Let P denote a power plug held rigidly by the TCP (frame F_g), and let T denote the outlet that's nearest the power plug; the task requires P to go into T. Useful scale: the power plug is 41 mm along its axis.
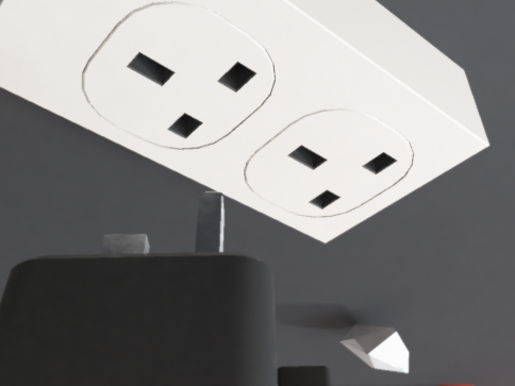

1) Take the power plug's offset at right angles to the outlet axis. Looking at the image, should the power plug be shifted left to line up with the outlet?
Yes

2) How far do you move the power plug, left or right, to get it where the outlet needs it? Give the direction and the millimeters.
2.4 mm left

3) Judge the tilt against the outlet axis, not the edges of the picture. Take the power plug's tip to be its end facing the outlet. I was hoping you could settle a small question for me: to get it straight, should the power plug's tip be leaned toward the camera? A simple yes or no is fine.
Yes

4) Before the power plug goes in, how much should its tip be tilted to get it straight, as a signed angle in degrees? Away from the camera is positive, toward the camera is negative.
-3°

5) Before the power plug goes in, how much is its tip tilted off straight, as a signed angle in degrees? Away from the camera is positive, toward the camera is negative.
+3°

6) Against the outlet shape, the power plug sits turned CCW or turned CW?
CCW

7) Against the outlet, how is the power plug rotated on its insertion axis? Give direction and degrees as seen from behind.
Anticlockwise 40°
